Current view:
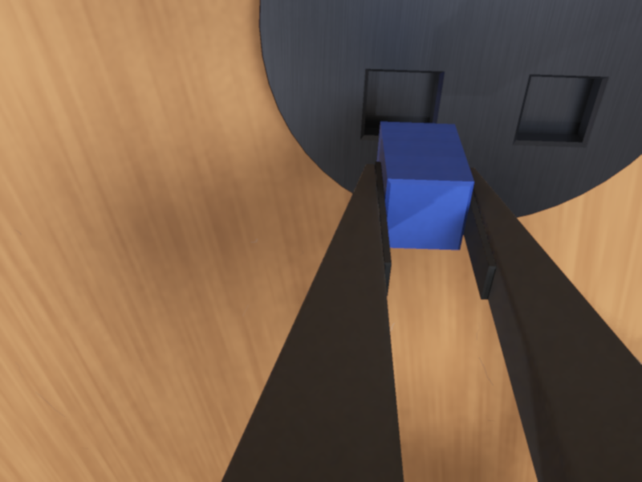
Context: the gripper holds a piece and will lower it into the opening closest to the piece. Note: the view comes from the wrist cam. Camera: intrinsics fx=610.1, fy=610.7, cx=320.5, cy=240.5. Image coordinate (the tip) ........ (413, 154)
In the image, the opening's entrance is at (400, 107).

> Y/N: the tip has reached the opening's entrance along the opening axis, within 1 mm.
no
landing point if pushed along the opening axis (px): (403, 106)
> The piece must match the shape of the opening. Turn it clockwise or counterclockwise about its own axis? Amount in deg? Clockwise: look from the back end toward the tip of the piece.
0 degrees
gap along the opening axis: 27.4 mm
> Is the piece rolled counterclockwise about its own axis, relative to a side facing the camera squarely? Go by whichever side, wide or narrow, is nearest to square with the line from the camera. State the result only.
no
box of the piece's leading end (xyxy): [377, 123, 450, 183]
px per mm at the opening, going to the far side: 3.3
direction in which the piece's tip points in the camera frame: [0.02, -0.60, 0.80]
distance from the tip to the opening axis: 0.7 mm
